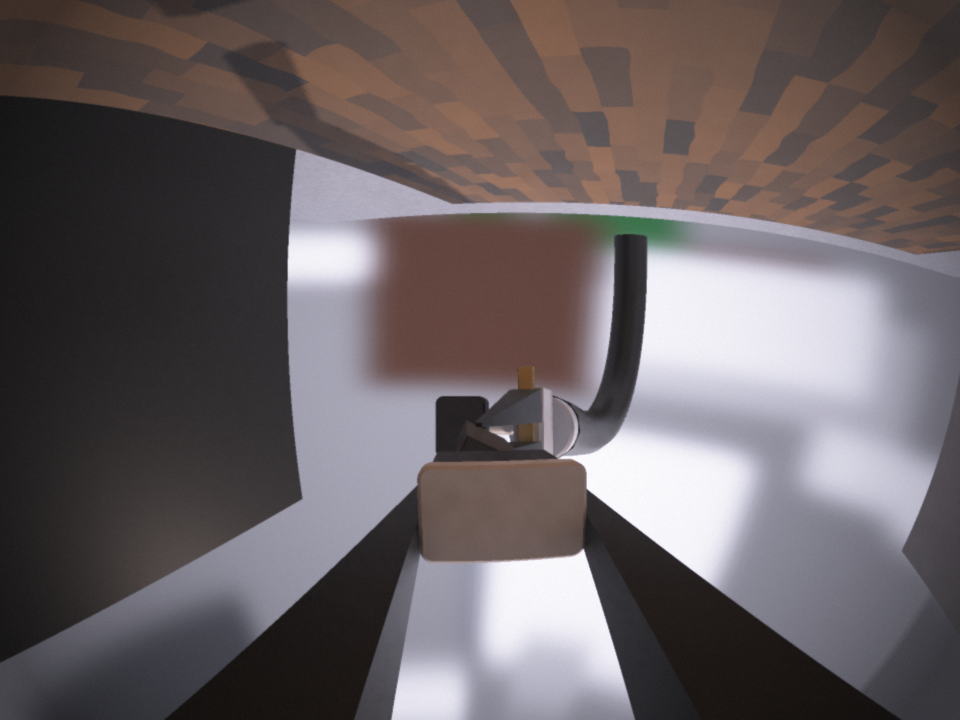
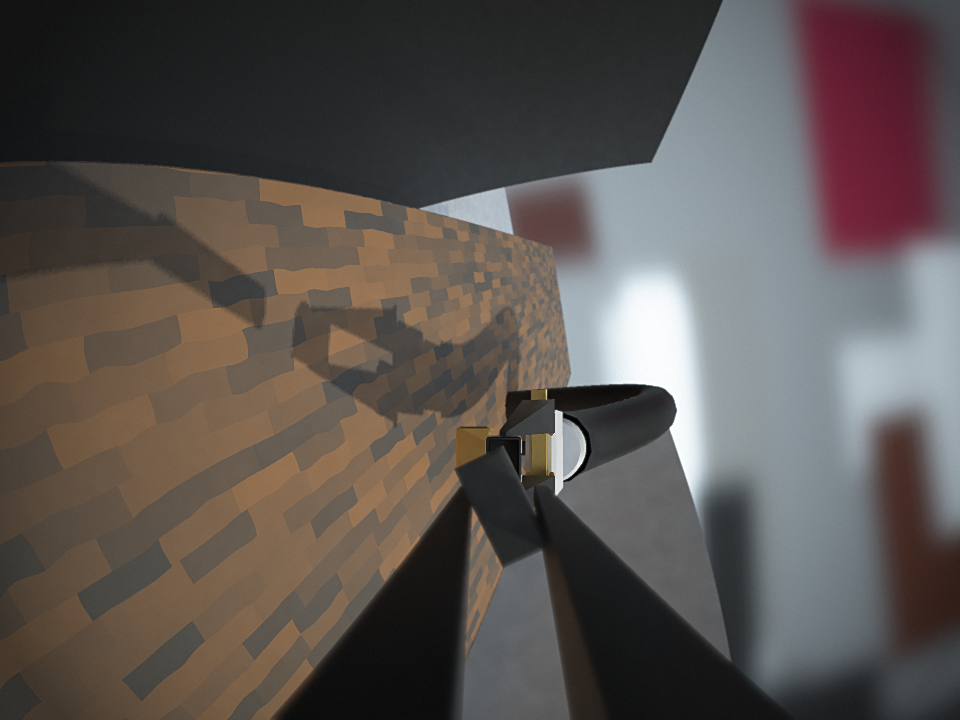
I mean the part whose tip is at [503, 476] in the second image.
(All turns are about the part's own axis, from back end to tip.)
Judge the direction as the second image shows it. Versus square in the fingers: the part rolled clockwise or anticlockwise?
anticlockwise

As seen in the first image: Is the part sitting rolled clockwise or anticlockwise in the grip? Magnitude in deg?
clockwise, 26°
